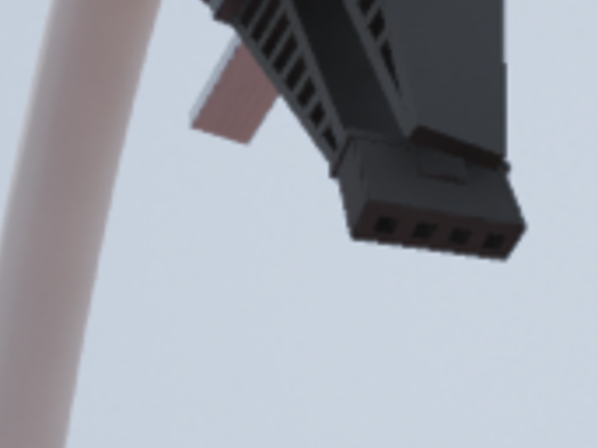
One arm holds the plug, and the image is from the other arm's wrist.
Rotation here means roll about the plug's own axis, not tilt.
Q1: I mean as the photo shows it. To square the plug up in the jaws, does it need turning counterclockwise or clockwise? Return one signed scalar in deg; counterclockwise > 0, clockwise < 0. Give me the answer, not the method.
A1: -9.7
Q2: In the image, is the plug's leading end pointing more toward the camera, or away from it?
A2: Toward
